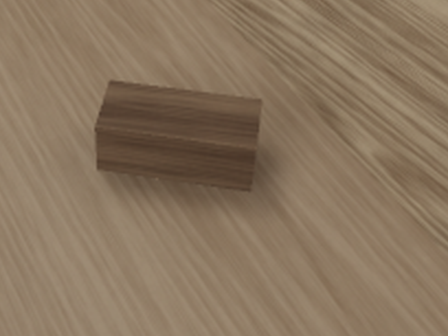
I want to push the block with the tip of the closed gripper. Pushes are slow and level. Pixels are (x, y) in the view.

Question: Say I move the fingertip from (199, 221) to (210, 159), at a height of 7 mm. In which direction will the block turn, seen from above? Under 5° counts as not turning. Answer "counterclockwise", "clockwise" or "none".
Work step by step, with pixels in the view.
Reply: In the view, it goes mostly up.
The center of mass is at (178, 134). Projected to the push's height, it's at (178, 144).
The push's line passes right of the center of mass.
Pushing up, right of the center of mass, turns it counterclockwise.
Answer: counterclockwise
